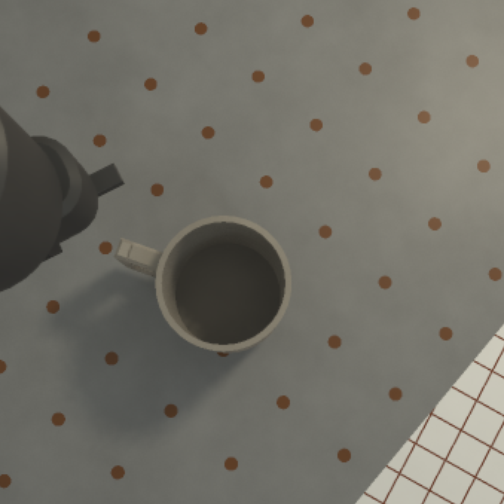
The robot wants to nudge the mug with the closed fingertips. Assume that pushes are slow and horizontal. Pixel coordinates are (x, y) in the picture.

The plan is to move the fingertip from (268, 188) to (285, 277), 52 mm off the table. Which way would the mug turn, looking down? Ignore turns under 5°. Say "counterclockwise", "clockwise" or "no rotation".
clockwise
